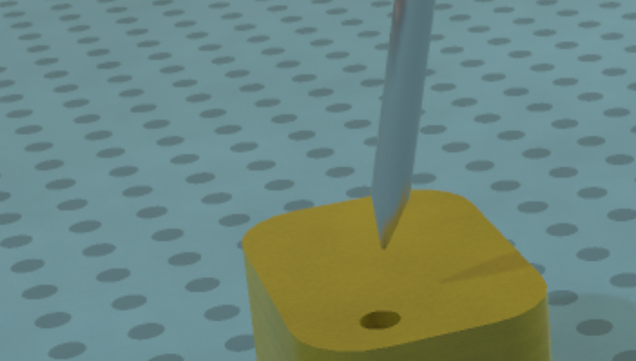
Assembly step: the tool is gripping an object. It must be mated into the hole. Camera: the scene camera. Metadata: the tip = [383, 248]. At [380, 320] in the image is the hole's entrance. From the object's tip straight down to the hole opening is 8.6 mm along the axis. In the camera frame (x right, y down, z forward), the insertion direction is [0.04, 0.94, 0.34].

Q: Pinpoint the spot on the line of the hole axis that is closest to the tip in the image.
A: [375, 267]
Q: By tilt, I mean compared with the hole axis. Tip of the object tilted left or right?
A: Left
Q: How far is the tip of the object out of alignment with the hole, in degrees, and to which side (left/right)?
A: 11 degrees, left
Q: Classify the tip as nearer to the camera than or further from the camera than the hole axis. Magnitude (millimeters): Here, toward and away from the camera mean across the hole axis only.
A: Further, 6.6 mm
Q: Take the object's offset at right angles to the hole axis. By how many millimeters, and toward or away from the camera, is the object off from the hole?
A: 6.6 mm away from the camera.
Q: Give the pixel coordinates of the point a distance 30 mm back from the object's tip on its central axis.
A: [407, 59]
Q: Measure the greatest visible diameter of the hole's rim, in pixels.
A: 42 px
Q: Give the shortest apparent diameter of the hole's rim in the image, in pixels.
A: 18 px
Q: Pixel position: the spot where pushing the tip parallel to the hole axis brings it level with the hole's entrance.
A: [388, 299]
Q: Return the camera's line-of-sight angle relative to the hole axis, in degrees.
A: 64°
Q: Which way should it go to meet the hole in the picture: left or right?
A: Left
